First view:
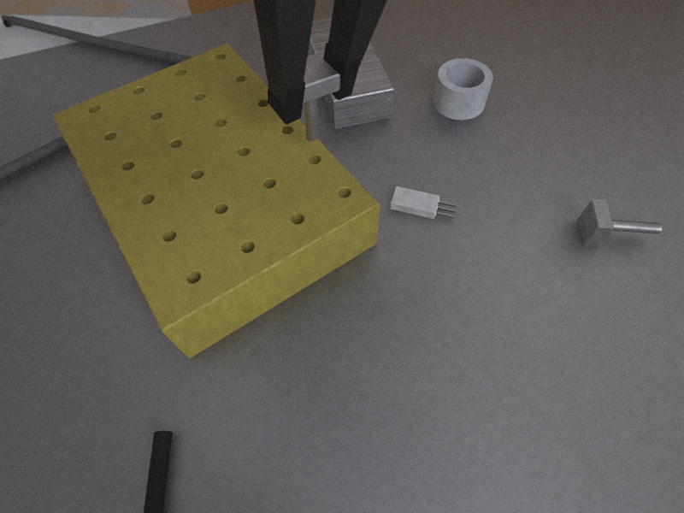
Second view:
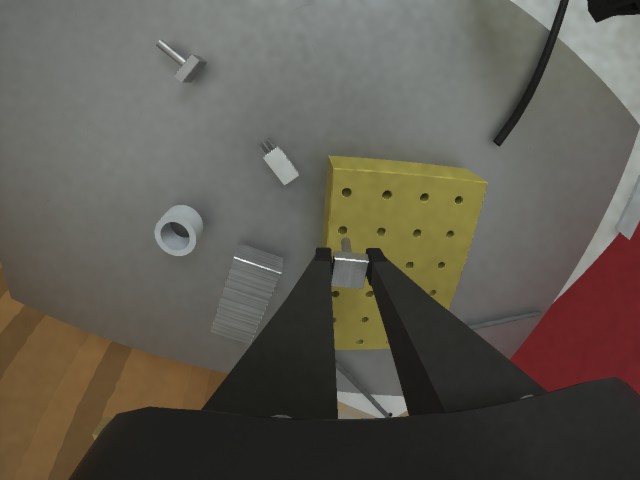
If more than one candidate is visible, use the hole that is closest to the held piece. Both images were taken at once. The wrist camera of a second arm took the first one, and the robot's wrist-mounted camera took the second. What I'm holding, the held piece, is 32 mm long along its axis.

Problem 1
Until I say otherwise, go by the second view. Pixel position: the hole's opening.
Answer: (342, 230)
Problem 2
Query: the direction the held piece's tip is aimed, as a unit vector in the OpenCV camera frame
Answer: [0.02, -0.48, 0.88]
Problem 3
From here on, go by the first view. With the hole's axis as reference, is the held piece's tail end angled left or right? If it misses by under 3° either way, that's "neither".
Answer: right
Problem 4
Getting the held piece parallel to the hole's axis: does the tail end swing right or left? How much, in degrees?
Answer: 4° left
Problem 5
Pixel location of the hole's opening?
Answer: (314, 159)
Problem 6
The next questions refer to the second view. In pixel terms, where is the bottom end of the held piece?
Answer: (345, 241)
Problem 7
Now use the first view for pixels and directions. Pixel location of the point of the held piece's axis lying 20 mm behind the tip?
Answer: (310, 97)
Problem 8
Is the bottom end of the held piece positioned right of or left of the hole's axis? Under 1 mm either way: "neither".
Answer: neither
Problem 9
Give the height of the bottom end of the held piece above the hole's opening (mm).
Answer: 13
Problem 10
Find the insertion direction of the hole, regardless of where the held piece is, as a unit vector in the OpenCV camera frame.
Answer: [0.03, 0.52, 0.86]
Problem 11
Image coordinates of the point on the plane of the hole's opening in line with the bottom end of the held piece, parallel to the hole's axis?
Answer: (314, 159)
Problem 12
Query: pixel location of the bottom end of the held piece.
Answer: (311, 137)
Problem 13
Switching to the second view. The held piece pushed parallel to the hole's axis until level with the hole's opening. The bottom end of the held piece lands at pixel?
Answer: (342, 230)
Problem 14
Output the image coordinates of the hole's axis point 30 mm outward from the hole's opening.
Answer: (350, 257)
